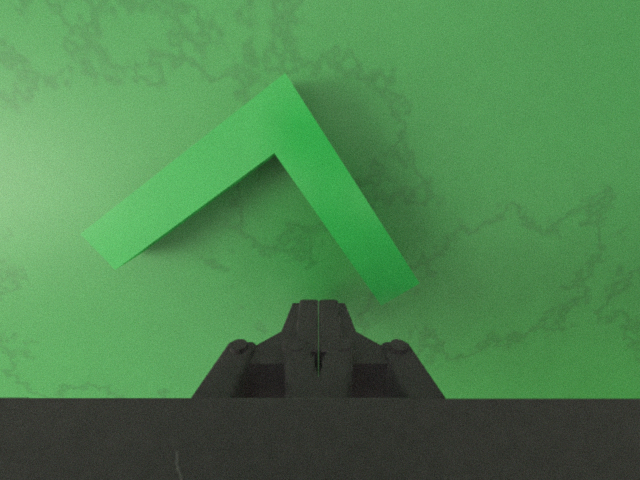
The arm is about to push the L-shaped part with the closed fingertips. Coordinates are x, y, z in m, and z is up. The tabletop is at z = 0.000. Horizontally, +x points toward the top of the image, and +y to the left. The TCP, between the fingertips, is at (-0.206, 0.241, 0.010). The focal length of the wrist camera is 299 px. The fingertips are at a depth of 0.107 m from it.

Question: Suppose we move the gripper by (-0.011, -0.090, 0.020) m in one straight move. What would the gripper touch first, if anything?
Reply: Nothing

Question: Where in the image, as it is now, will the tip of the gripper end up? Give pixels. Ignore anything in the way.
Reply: (614, 385)

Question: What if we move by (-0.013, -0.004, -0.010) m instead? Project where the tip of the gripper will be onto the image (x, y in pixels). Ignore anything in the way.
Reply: (329, 333)

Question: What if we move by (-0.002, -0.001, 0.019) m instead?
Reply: (323, 359)
